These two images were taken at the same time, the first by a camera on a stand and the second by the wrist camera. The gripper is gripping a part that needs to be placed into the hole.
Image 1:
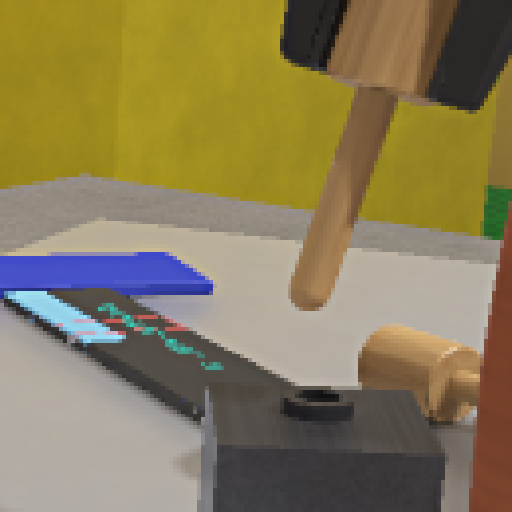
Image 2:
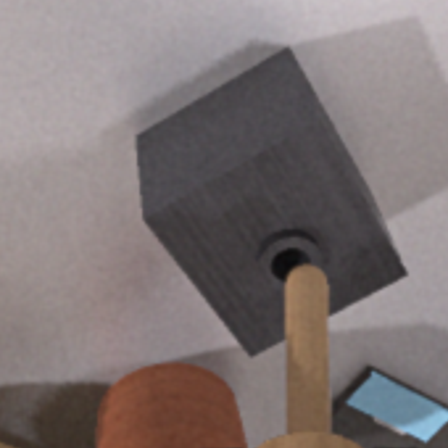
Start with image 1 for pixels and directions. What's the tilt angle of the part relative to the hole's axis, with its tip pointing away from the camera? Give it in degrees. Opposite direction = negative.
-10.3
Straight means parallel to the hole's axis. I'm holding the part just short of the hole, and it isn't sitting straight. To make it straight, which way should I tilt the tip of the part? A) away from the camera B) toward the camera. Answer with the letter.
A
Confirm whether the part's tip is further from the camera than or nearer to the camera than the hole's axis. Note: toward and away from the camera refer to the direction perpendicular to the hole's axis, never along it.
nearer
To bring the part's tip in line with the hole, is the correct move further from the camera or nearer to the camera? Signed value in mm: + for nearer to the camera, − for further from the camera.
-8.7
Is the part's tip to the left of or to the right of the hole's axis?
left
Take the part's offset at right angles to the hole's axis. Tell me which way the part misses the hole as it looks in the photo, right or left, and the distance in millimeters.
Left, 3.4 millimeters
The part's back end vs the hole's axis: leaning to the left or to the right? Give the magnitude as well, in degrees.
right, 14.0 degrees
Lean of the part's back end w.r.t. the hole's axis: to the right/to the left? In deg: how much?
right, 14.0 degrees
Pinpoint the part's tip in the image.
(303, 310)
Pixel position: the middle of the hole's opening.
(318, 396)
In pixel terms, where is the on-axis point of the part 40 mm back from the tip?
(395, 42)
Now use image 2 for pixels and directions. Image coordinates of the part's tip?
(306, 270)
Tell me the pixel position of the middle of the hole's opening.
(290, 265)
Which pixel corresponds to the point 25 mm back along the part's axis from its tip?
(308, 410)
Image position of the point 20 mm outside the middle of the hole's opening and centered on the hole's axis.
(312, 338)
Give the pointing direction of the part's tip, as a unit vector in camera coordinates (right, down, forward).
[0.00, -0.80, 0.59]
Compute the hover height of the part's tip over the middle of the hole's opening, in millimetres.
15.1 mm
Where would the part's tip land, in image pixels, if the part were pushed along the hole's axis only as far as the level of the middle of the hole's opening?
(290, 217)
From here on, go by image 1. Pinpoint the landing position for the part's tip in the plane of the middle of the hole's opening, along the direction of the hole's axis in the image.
(294, 409)
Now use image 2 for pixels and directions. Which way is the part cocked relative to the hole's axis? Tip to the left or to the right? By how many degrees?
right, 12.6 degrees
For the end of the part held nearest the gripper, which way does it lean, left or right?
left
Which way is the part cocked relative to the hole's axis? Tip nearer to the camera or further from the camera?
nearer
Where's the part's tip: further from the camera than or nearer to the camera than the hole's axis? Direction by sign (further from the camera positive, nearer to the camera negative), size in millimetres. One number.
-9.1
